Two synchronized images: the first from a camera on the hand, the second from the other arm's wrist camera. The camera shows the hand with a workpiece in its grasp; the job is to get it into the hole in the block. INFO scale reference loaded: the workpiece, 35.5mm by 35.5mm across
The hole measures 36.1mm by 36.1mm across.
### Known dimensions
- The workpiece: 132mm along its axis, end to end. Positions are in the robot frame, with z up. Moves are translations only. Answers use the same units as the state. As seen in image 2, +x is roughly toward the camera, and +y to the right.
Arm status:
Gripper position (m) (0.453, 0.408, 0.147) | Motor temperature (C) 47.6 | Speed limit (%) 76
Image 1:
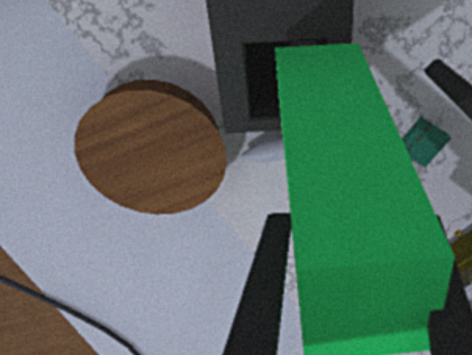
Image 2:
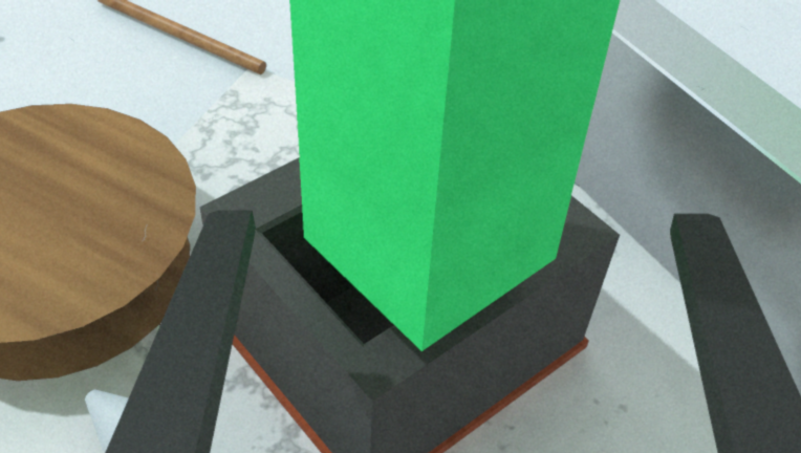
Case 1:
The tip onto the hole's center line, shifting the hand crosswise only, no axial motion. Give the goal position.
(0.444, 0.398, 0.147)

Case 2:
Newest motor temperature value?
47.6 C
